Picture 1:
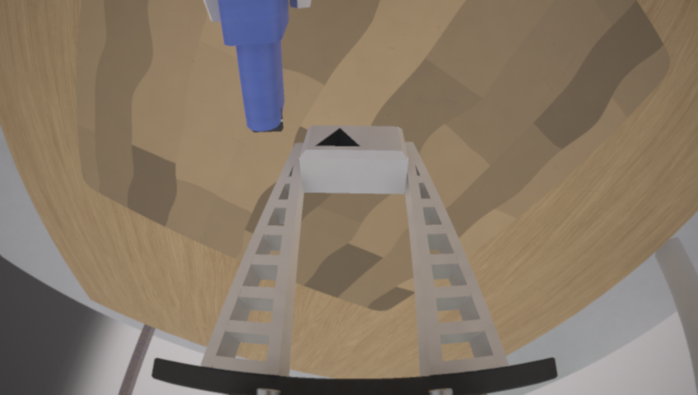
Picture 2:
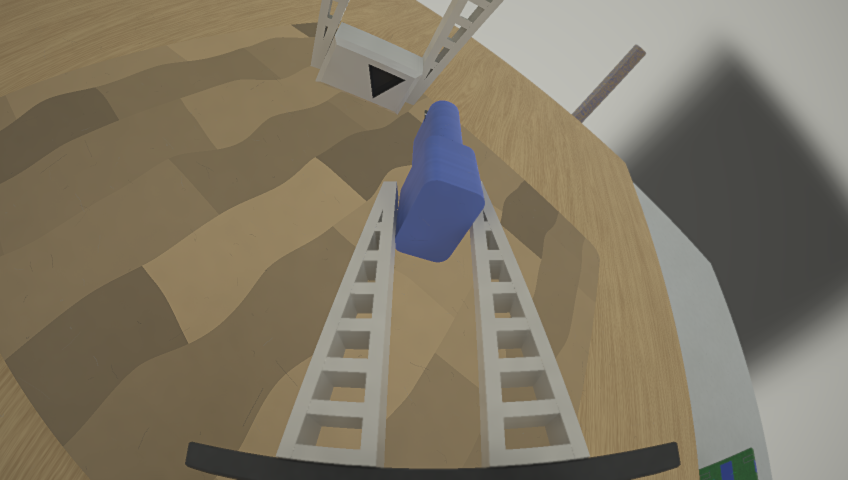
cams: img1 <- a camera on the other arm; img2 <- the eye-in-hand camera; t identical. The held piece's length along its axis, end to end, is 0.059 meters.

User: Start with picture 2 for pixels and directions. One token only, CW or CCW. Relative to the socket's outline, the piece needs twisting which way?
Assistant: CW
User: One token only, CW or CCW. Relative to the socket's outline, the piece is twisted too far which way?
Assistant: CCW
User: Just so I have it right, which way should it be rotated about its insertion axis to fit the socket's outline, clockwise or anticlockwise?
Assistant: Clockwise
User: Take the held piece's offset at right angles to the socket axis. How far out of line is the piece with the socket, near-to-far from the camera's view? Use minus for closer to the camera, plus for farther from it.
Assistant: +14.8 mm
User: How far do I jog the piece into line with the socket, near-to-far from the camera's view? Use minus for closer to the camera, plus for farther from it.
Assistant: -14.8 mm
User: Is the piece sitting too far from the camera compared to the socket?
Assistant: Yes
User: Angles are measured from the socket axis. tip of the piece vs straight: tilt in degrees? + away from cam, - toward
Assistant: +5.9°
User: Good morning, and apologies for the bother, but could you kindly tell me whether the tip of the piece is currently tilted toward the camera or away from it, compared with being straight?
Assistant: Away
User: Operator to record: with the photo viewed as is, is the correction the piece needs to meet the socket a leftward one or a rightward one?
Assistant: Leftward
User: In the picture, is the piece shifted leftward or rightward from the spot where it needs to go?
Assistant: It's shifted rightward.
